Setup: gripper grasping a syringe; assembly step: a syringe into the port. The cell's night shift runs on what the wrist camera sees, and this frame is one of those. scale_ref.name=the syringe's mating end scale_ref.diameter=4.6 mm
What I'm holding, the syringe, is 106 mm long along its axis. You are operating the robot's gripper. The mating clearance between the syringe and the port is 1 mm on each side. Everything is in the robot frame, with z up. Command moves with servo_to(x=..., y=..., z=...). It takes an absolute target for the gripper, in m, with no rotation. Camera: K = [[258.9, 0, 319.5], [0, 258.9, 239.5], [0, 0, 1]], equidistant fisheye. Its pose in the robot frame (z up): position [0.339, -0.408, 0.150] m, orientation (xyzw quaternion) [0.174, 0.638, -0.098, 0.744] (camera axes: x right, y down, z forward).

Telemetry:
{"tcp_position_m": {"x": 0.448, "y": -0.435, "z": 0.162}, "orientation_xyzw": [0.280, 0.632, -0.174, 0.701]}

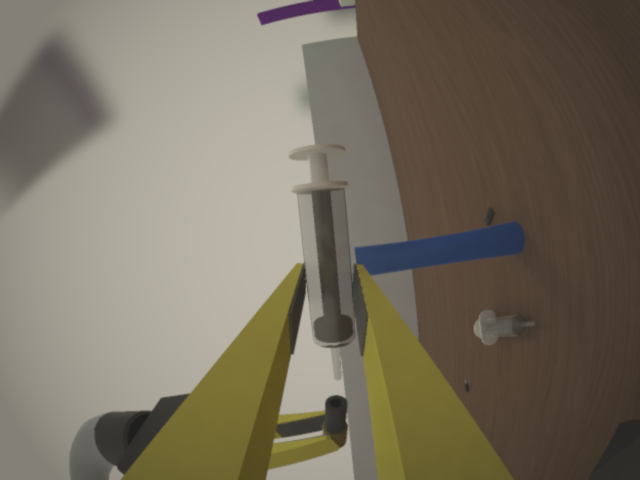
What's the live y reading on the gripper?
-0.435 m
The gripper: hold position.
servo_to(x=0.448, y=-0.435, z=0.162)
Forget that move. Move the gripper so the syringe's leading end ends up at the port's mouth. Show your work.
Now at {"x": 0.448, "y": -0.435, "z": 0.162}
Move by {"x": 0.005, "y": 0.014, "z": 0.002}
x: 0.448 + 0.005 = 0.453
y: -0.435 + 0.014 = -0.421
z: 0.162 + 0.002 = 0.164
Final answer: servo_to(x=0.453, y=-0.421, z=0.164)
